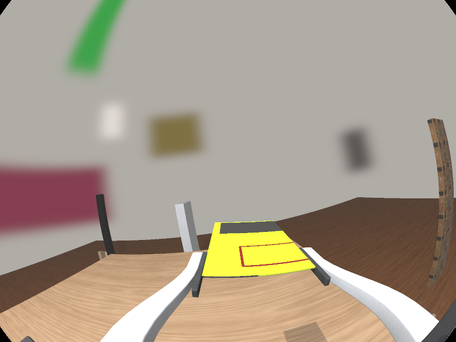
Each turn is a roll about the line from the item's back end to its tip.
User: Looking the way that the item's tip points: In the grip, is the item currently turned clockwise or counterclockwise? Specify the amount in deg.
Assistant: 1 degree counterclockwise
